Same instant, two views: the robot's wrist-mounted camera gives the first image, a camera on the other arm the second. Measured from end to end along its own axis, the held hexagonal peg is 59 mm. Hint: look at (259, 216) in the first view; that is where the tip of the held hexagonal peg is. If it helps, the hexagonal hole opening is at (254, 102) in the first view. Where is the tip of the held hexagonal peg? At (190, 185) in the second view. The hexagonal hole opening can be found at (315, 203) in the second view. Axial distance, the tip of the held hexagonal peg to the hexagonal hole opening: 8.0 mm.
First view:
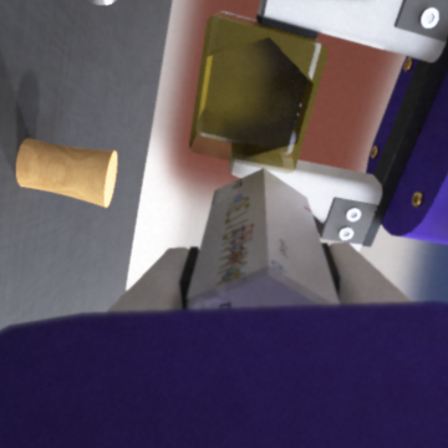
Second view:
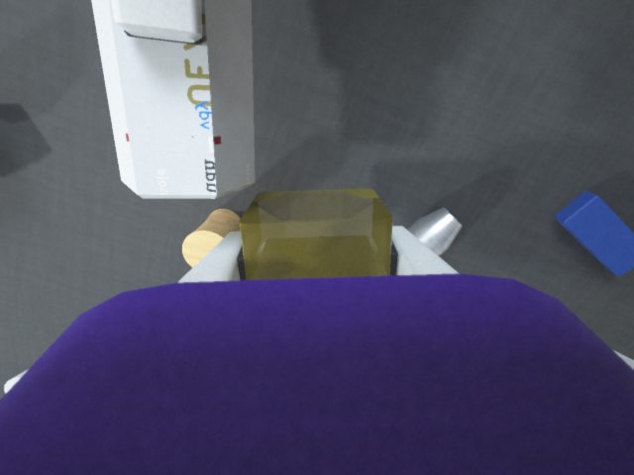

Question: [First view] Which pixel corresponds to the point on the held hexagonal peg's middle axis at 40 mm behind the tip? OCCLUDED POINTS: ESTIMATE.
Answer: (260, 287)
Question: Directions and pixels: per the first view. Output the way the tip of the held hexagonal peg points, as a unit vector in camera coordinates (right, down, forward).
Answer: [-0.04, -0.46, 0.89]
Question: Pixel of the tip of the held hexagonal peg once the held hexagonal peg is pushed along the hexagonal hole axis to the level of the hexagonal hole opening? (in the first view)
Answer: (259, 205)
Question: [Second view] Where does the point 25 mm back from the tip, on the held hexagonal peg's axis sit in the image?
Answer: (180, 75)
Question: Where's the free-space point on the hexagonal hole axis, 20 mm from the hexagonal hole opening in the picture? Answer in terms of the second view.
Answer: (313, 129)
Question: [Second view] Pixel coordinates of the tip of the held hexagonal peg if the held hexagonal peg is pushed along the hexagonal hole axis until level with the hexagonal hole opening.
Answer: (195, 215)
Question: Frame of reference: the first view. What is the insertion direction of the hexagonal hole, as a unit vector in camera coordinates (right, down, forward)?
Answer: [-0.02, -0.53, 0.85]
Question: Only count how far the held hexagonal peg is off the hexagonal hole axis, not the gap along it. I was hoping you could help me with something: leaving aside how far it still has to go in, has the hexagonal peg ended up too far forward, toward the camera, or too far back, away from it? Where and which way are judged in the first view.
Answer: back
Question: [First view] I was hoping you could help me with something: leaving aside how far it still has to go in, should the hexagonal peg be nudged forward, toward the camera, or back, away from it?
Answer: forward
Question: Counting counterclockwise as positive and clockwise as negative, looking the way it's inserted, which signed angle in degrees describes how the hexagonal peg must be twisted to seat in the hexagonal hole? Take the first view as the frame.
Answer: -8°
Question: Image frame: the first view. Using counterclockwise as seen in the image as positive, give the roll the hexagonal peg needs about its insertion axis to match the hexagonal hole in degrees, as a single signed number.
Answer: -8
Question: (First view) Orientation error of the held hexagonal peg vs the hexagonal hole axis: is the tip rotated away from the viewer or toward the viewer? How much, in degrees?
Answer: away, 4°
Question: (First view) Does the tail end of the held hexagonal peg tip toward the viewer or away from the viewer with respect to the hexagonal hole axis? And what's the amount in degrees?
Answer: toward, 4°
